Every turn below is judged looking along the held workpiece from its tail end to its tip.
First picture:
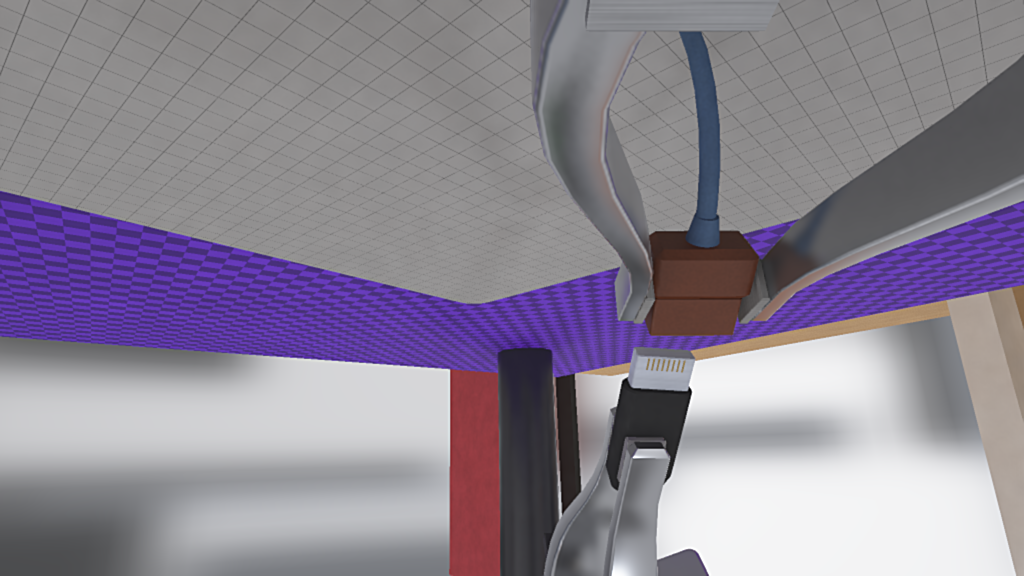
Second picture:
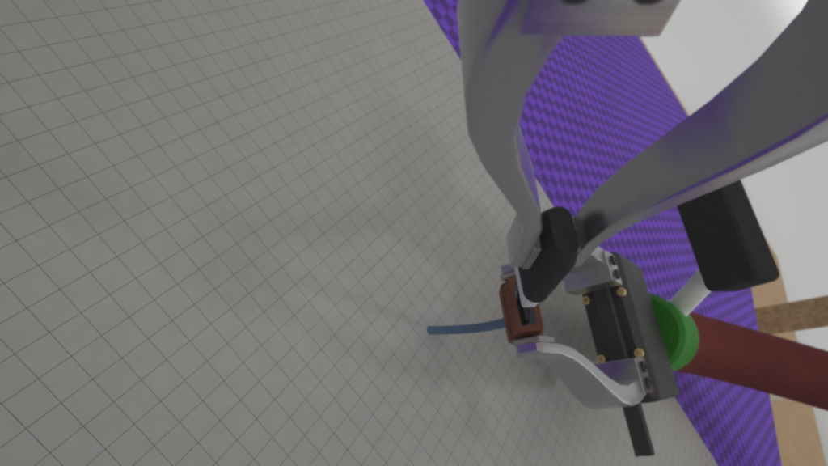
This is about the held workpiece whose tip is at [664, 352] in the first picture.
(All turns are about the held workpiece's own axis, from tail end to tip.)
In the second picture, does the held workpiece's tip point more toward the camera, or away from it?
away
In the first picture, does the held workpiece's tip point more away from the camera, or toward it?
toward
